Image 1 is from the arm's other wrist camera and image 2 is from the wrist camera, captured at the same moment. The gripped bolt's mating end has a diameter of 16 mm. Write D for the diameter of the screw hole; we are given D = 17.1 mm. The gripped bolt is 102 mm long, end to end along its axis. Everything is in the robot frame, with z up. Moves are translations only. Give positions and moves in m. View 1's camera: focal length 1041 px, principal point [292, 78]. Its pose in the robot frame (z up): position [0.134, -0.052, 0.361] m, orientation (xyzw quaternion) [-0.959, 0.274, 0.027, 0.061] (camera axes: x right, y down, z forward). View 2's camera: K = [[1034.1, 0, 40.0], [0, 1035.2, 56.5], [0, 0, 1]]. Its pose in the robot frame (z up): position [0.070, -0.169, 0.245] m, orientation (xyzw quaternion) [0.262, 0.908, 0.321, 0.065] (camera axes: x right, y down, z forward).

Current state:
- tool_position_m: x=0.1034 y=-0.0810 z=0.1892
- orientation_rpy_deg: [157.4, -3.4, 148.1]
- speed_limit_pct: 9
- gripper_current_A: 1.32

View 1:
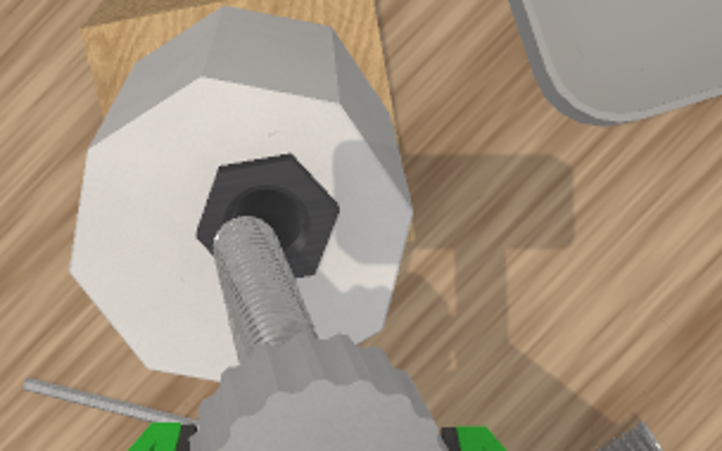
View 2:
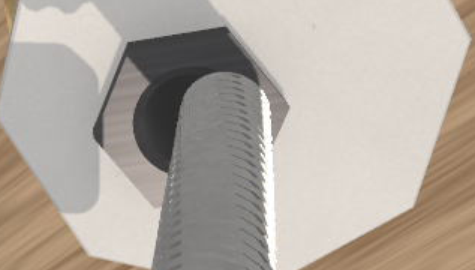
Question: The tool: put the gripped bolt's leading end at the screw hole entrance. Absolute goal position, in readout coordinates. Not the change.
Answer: x=0.1102 y=-0.0795 z=0.1865
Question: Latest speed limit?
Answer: 9%
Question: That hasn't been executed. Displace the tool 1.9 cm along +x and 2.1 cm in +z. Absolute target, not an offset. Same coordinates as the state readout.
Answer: x=0.1224 y=-0.0810 z=0.2102
